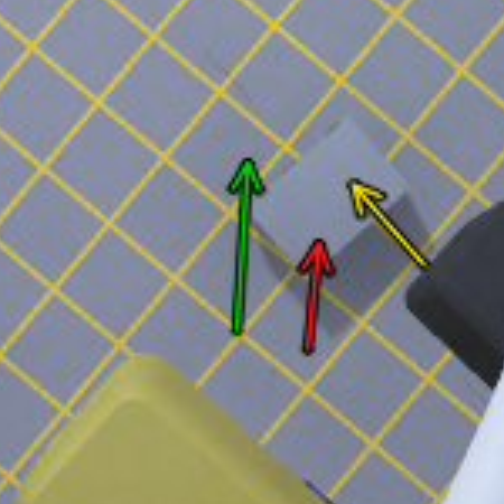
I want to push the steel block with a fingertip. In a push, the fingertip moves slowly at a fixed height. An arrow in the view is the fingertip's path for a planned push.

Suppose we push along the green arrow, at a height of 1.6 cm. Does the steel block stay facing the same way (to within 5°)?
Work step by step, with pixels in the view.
The push goes from (237, 331) to (247, 163).
In the view, it goes mostly up.
The center of mass is at (325, 196).
The push's line passes left of the center of mass.
Pushing up, left of the center of mass, turns it clockwise.
Answer: No
